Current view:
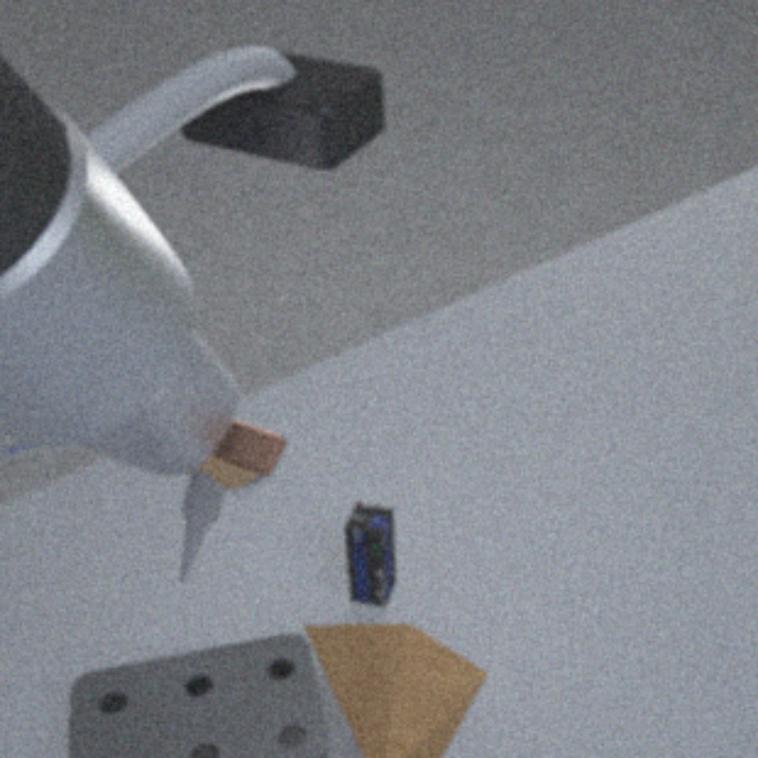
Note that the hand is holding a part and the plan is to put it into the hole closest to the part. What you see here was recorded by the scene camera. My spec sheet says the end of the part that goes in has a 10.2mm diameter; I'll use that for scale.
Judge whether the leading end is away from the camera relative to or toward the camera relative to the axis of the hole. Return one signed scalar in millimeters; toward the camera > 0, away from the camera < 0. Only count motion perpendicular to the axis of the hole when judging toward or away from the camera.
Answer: -2
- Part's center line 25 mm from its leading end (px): (194, 535)
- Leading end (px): (182, 581)
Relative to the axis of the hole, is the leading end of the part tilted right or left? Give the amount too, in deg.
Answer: 19° left
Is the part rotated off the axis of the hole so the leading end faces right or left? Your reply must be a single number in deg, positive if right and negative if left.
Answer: -19
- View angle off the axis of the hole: 40°
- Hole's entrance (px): (198, 685)
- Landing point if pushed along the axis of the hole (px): (202, 681)
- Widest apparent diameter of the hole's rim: 29 px
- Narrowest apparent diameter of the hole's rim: 22 px
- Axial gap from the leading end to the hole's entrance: 62 mm
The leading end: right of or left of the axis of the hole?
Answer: Right
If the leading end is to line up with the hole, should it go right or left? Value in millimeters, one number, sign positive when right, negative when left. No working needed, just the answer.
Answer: -2
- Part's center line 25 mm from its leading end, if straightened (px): (172, 536)
